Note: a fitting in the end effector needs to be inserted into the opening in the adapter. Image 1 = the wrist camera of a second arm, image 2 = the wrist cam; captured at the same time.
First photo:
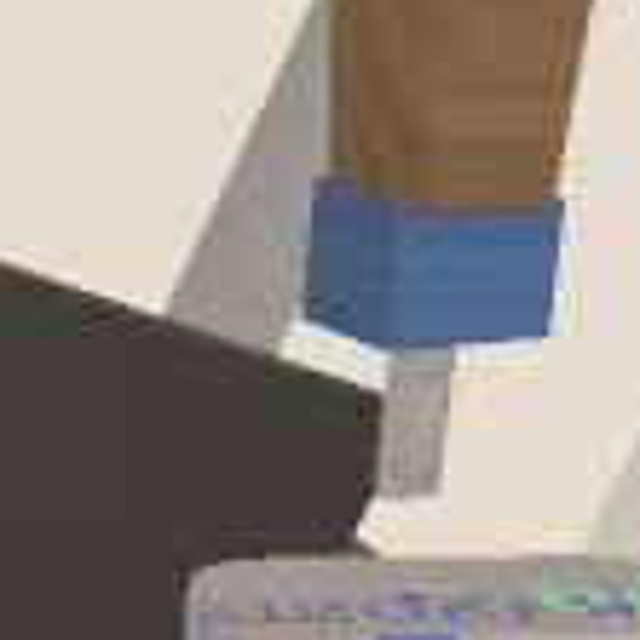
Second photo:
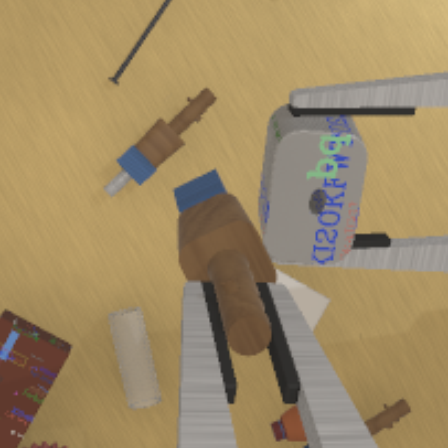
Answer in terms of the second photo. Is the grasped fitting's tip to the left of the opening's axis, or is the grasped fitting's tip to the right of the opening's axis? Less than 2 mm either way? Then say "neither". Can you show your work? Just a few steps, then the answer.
Tip at (202, 187), opening at (317, 202)
Gap along the axis ≈ 1.1 mm
Pushed straight in, it lands at (202, 185)
Its miss has a component of 110.4 px to the left
Scale that way ≈ 4.28 px/mm
Offset = 110.4 / 4.28 = 25.8 mm
Answer: left

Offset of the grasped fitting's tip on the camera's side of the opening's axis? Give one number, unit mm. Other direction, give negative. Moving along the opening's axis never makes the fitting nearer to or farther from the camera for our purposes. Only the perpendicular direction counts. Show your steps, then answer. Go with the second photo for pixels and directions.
The second photo: tip at (202, 187), opening at (317, 202)
The first photo: tip at (406, 493), opening at (441, 596)
Let g be the gap along the axis, d the offset away from the second photo's camera, and s the offset to the right in the second photo
s ≈ -25.8 mm
In the second photo it looks -10.8 mm out along the axis: 0.46 g + 0.88 d + 0.11 s = -10.8
In the first photo it looks 8.0 mm out along the axis: 0.97 g - 0.11 d - 0.22 s = 8.0
Solving: g = 1.3 mm, d = -9.7 mm
Answer: +9.7

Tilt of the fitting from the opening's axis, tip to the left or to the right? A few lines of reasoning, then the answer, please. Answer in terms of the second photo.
Tip at (202, 187)
50 mm back along its center line: (234, 287)
If it were straight, that would be at (207, 302)
The difference has a component of 28.7 px to the right
At about 5.41 px/mm, that's 28.7 / 5.41 = 5.3 mm
Its back end leans asin(5.3 / 50) = 6° that way, so its tip points to the left
Answer: left

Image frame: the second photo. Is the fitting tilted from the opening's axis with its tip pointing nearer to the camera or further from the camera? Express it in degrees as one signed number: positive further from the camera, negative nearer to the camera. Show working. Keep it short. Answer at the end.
If it were straight, the fitting would be seen about 25° from end-on
It's seen about 23° from end-on
Its back end leans 25 - 23 = 2° nearer to the camera, so its tip points further from the camera
Answer: +2

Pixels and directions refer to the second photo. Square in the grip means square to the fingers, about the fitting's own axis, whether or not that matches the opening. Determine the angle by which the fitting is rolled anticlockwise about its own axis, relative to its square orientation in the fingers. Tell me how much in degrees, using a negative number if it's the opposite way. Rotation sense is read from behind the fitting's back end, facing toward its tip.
+29

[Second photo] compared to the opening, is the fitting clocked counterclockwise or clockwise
counterclockwise

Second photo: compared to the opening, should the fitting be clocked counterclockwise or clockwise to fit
clockwise
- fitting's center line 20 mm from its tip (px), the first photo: (435, 242)
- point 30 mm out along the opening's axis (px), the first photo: (454, 152)
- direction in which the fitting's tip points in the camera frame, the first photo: [-0.07, 0.97, 0.23]
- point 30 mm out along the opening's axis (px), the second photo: (335, 266)
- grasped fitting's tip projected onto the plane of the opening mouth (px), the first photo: (406, 507)
